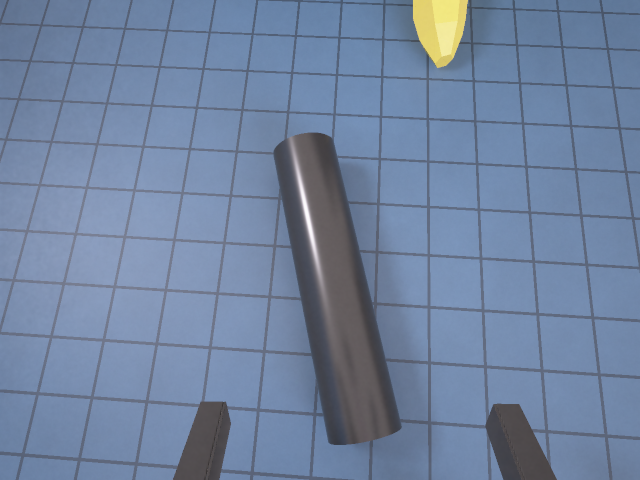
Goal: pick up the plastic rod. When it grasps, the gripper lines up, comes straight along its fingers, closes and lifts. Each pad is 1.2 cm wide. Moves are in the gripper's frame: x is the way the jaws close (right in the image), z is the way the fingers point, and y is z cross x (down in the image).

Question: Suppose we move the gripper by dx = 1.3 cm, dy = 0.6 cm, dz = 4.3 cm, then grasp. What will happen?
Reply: The fingers miss it, and close on air.

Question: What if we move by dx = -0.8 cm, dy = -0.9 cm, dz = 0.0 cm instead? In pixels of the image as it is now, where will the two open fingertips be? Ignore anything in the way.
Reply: (198, 395) and (468, 397)

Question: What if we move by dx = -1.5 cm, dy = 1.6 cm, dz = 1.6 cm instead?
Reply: (205, 398) and (426, 400)

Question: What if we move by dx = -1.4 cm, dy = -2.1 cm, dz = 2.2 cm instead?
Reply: (194, 319) and (441, 320)

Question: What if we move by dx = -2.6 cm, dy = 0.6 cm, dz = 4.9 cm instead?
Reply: (193, 317) and (388, 318)

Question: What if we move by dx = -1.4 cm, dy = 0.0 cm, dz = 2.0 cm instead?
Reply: (201, 363) and (432, 365)

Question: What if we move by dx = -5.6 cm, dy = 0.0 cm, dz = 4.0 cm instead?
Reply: (112, 323) and (318, 324)
